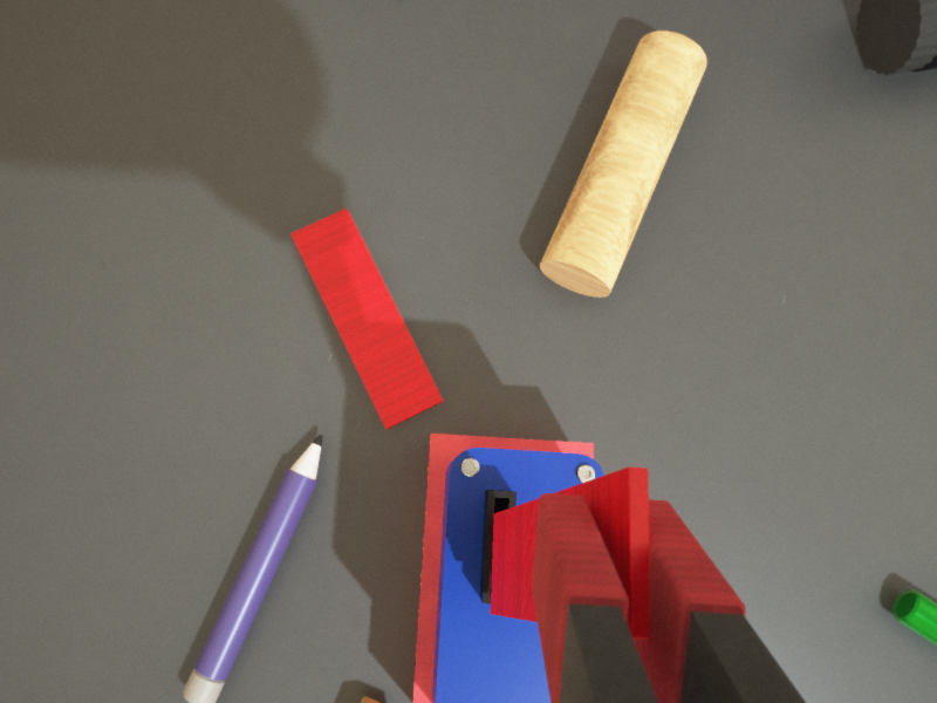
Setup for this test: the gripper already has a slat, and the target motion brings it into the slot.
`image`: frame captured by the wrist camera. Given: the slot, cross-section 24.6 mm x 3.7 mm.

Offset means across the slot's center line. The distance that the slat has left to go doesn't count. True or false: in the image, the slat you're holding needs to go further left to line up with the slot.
False

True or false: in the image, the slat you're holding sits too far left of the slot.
True

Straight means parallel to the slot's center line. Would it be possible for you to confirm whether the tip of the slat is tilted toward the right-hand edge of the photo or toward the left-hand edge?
It is tilted toward the left-hand edge.

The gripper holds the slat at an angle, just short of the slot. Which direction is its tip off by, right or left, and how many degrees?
Left, 9 degrees

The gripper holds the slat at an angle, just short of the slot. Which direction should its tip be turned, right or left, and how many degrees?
Right, 9 degrees

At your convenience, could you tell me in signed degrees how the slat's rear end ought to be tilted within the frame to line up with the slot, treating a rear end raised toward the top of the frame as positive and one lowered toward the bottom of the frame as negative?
-7°

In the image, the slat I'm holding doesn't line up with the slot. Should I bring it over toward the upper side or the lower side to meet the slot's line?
upper

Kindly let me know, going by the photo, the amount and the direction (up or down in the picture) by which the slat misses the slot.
Down, 4 mm
